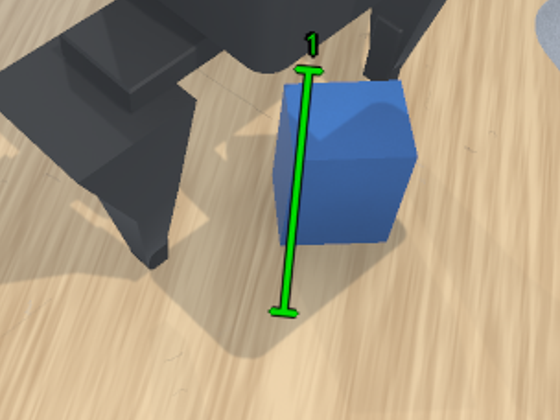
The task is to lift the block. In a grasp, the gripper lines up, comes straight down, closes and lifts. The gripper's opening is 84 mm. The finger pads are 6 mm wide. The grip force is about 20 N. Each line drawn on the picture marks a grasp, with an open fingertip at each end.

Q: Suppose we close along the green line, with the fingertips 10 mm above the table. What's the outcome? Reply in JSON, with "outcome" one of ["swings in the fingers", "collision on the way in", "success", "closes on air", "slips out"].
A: {"outcome": "success"}
